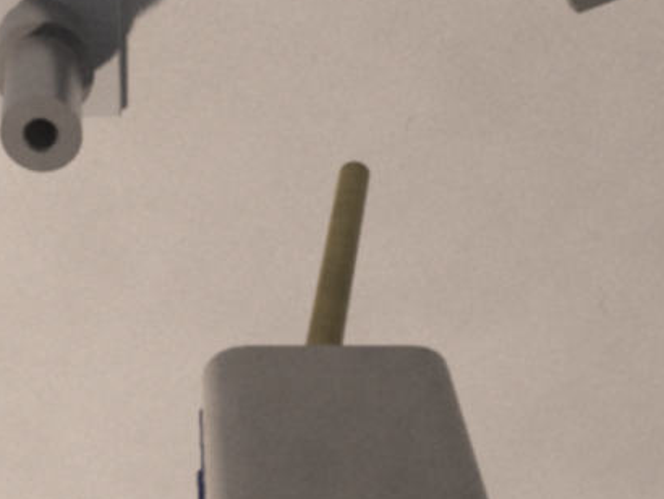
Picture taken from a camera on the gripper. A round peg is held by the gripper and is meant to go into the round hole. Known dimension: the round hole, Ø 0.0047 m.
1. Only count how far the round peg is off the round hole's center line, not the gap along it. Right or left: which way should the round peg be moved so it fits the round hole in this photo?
left

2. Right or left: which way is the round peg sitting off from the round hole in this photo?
right

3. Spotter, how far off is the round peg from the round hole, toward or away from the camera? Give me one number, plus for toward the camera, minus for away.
-8 mm

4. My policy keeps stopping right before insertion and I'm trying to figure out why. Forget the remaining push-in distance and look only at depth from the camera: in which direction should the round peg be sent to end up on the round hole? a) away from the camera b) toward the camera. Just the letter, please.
b

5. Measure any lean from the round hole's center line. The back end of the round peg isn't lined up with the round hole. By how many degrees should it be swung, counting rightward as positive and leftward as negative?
+17°

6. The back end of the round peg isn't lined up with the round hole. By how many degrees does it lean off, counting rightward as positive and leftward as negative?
-17°

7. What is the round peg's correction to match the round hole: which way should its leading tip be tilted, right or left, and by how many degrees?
Left, 17 degrees
